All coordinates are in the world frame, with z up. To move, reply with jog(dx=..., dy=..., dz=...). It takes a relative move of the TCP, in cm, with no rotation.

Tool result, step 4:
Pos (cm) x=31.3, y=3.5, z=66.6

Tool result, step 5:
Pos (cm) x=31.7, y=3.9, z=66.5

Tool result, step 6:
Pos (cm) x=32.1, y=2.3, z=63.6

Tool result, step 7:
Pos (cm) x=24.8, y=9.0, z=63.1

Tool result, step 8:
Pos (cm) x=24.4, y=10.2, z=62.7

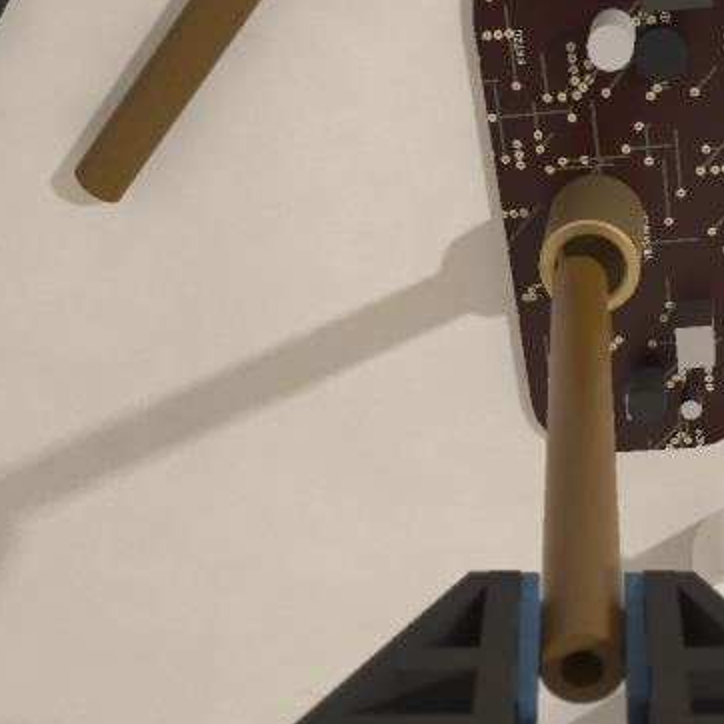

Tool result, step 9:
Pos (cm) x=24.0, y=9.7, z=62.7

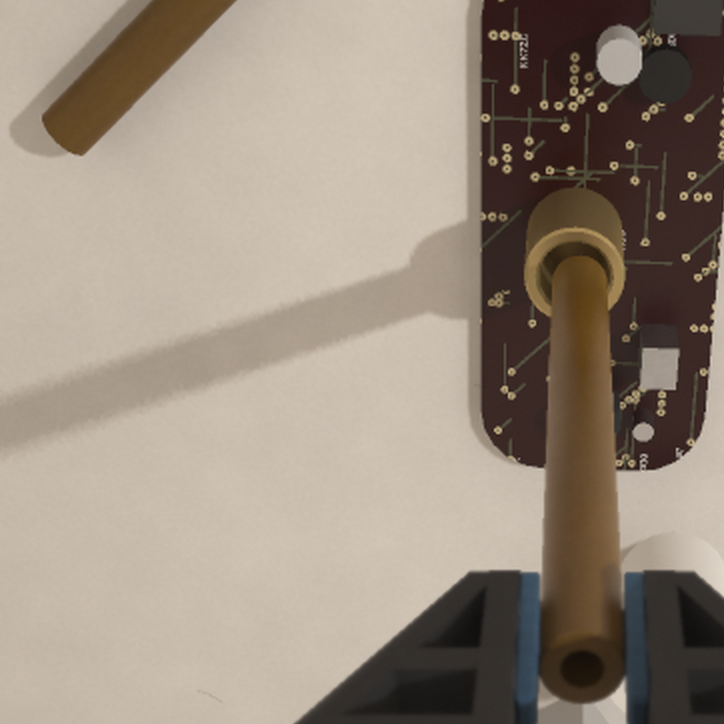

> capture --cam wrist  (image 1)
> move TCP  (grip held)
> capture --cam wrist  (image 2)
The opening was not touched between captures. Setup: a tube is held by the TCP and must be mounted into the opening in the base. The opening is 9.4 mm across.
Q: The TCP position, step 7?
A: x=24.8, y=9.0, z=63.1
